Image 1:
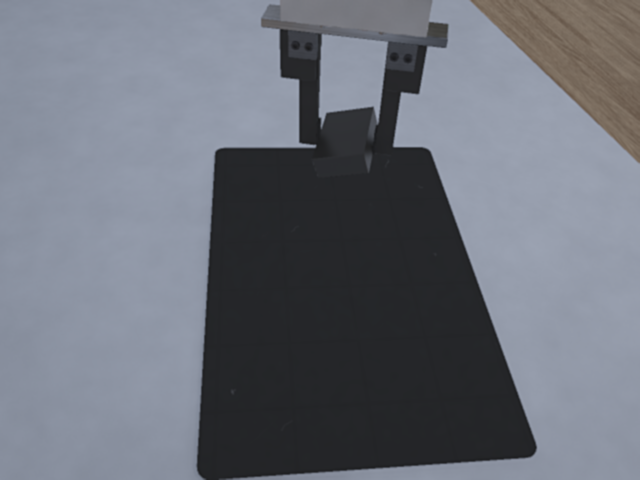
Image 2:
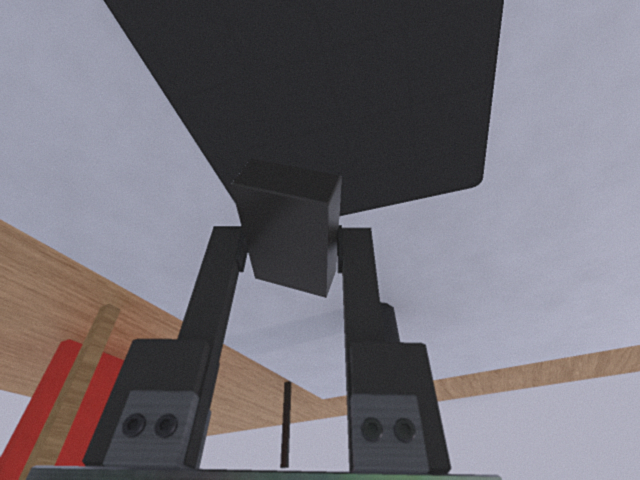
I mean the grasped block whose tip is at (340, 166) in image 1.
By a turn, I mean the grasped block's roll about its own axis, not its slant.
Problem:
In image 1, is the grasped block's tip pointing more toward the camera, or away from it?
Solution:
Toward
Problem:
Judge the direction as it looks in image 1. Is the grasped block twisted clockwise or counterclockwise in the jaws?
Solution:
Counterclockwise
